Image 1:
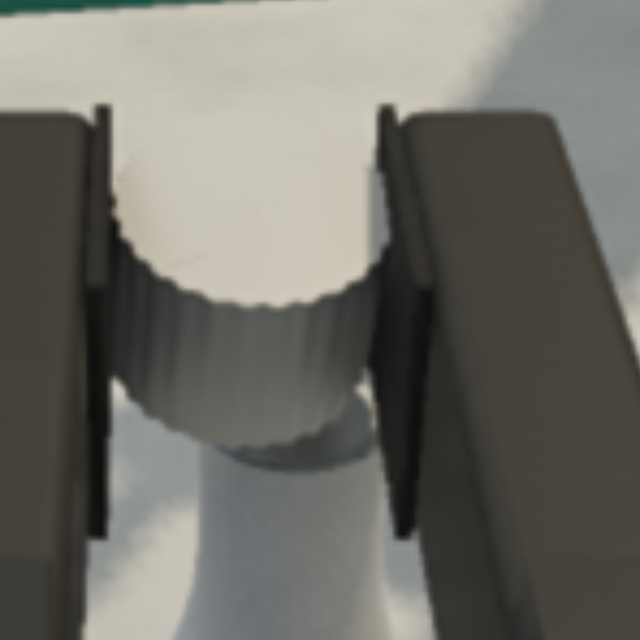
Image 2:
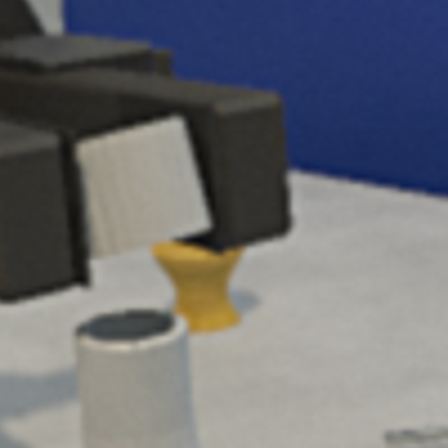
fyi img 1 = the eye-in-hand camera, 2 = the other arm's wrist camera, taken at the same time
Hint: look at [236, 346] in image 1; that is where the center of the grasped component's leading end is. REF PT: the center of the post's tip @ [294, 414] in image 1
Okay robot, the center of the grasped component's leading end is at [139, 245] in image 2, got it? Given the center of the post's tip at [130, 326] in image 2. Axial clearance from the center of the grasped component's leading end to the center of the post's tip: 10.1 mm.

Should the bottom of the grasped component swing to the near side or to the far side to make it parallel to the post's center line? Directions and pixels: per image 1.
Near side
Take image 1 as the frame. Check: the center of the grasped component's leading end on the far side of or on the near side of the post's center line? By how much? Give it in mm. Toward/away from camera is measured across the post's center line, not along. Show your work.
Image 1: bottom at [236, 346], post at [294, 414]
Image 2: bottom at [139, 245], post at [130, 326]
Let g be the gap along the axis, d the offset away from image 1's camera, and s the offset to the right in image 1
s ≈ -5.1 mm
In image 1 it looks 5.3 mm out along the axis: 0.83 g + 0.55 d + 0.01 s = 5.3
In image 2 it looks 11.8 mm out along the axis: 0.95 g - 0.29 d - 0.13 s = 11.8
Solving: g = 10.1 mm, d = -5.5 mm
=> Near side, 5.5 mm
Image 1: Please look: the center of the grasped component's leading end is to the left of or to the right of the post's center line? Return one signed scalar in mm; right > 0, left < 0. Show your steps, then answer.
Bottom at [236, 346], post at [294, 414]
Gap along the axis ≈ 10.1 mm
Pushed straight on, it lands at [233, 448]
Its miss has a component of 59.6 px left
Scale that way ≈ 11.75 px/mm
Offset = 59.6 / 11.75 = 5.1 mm
=> -5.1
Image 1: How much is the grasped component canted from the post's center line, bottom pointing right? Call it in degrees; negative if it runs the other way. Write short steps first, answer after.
Bottom at [236, 346]
10 mm back along its center line: [246, 261]
If it were straight, that would be at [238, 239]
The difference has a component of 9.0 px right
At about 12.67 px/mm, that's 9.0 / 12.67 = 0.7 mm
Its top leans asin(0.7 / 10) = 4° that way, so its bottom points left
=> -4
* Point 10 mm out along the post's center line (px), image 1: [298, 315]
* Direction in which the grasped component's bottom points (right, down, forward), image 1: [-0.05, 0.70, 0.71]
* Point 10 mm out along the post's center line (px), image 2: [124, 260]
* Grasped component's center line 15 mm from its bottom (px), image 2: [112, 145]
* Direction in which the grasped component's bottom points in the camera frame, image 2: [0.26, 0.96, 0.05]
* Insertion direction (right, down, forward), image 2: [0.07, 0.96, 0.26]
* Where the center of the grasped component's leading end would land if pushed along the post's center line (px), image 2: [145, 310]
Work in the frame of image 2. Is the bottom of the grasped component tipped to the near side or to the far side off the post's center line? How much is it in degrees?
Near side, 13°
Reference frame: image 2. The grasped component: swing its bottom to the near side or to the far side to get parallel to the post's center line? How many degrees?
Far side, 13°
